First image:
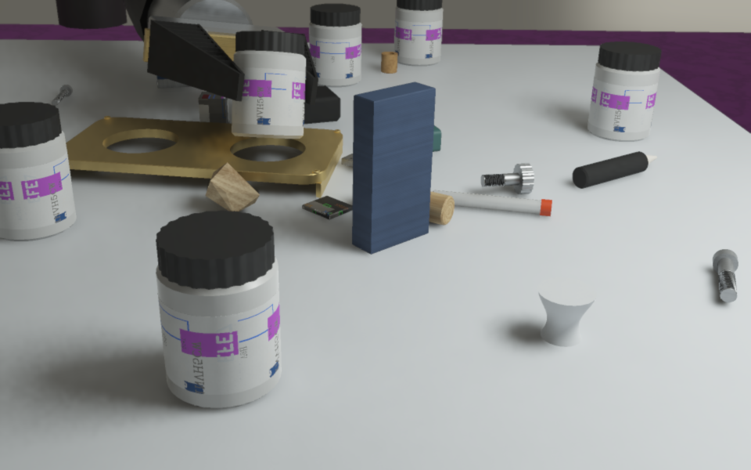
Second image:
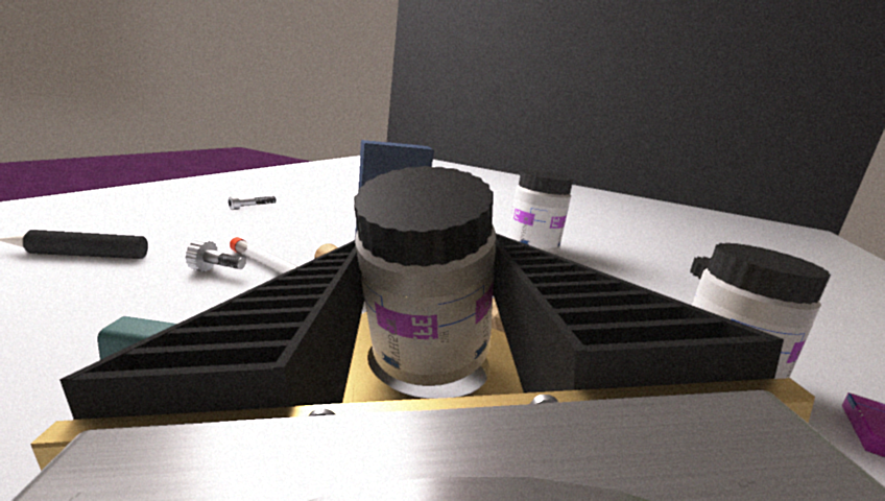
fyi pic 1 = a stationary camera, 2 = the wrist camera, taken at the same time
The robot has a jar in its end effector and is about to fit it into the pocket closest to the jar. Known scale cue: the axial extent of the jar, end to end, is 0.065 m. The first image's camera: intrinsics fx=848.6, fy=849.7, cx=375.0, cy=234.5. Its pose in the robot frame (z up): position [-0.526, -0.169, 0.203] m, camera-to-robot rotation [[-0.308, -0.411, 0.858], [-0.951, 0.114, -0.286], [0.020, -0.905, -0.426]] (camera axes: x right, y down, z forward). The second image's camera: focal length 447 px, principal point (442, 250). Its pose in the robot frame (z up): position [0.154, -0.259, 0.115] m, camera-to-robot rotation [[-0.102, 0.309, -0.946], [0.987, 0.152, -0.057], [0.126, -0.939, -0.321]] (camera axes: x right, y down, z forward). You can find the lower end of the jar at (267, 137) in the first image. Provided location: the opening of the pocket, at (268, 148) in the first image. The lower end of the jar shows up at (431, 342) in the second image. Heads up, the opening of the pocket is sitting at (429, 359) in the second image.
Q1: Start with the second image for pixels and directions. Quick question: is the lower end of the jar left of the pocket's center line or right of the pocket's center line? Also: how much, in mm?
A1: 0.1 mm right

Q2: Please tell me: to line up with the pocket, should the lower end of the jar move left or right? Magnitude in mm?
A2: 0.1 mm left

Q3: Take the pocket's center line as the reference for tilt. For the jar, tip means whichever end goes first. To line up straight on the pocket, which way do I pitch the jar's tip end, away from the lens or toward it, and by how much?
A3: Toward the lens, 16°

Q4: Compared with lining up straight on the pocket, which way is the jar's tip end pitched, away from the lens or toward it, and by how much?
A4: Away from the lens, 16°

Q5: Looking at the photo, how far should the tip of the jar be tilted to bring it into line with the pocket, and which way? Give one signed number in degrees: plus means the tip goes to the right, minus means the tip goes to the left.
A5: -8°

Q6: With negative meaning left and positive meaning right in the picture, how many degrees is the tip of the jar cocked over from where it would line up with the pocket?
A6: 8°

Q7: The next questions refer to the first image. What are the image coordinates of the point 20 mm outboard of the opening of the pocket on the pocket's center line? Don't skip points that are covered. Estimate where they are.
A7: (266, 119)

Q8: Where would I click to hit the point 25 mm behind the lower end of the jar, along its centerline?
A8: (268, 98)

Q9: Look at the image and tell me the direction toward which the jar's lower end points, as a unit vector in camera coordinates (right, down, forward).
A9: [-0.05, 0.99, 0.13]

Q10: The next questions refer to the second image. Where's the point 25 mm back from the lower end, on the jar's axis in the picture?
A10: (429, 293)

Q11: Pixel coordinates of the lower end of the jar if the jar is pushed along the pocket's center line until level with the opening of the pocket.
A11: (429, 359)

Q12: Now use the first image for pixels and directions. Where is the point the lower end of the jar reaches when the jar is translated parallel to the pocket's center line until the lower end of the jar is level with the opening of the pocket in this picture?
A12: (267, 148)

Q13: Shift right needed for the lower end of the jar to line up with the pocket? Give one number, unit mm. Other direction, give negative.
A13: 0.1
